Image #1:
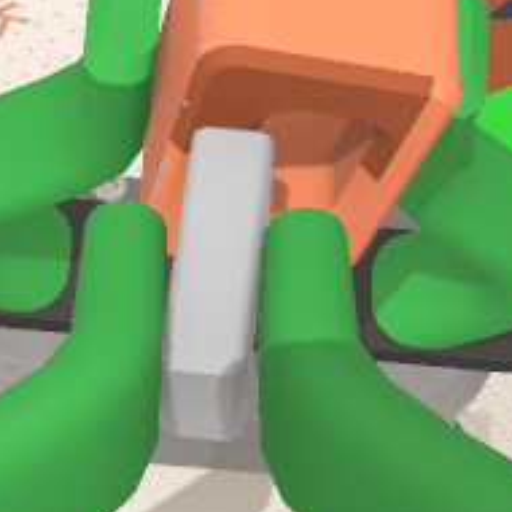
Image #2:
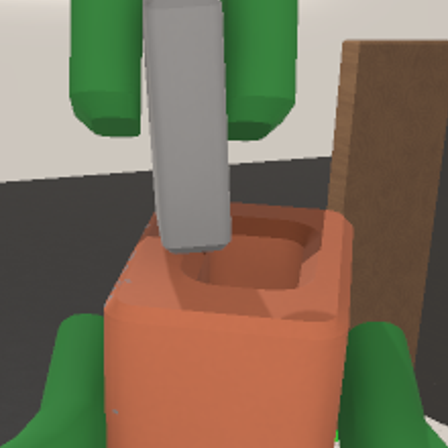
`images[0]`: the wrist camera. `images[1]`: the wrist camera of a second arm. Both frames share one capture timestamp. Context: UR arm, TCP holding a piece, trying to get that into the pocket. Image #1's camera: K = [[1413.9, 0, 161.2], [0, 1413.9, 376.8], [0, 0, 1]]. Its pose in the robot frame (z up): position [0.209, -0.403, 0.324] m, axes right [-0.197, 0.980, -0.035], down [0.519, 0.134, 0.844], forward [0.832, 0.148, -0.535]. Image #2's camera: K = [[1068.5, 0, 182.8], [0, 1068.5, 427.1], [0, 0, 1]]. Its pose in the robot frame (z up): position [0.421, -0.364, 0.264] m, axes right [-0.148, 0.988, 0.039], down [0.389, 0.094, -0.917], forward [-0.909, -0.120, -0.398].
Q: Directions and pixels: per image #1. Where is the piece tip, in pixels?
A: (233, 169)
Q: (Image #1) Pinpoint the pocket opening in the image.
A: (300, 179)
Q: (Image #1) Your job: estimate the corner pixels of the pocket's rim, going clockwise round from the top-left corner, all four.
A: (270, 117), (385, 135), (327, 234), (224, 219)
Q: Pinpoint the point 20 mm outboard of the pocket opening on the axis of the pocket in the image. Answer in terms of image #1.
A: (299, 369)
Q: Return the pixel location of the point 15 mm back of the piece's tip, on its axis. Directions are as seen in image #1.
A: (214, 307)
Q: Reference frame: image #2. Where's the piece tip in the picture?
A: (192, 233)
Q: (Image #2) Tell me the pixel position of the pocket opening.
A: (253, 250)
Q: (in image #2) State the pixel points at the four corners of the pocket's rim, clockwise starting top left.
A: (214, 219), (306, 226), (297, 285), (192, 276)
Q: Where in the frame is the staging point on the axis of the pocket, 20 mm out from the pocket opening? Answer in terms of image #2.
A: (266, 57)
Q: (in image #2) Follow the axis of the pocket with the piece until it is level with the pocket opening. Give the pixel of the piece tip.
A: (192, 241)
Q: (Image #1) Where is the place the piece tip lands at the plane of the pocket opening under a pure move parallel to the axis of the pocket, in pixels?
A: (234, 162)
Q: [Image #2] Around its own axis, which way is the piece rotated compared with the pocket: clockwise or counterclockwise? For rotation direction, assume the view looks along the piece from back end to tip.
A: counterclockwise
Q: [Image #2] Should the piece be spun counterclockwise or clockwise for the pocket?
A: Clockwise
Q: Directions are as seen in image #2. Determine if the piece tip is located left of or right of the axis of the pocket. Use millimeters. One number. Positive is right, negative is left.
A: -7
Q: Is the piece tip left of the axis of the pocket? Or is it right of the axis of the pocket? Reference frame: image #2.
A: left
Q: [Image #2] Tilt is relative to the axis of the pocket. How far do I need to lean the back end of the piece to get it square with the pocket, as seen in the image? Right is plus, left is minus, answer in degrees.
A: 5°
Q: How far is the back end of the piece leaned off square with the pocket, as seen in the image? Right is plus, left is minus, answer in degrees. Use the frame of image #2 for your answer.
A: -5°
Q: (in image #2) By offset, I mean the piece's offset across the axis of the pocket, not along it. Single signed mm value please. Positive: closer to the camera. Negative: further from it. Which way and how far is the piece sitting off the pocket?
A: -2
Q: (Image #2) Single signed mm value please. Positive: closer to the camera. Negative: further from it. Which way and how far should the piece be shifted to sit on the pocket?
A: 2
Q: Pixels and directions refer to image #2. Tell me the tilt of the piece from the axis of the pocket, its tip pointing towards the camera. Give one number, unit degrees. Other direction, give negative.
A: 2
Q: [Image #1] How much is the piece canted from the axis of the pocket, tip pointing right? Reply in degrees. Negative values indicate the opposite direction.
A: 5
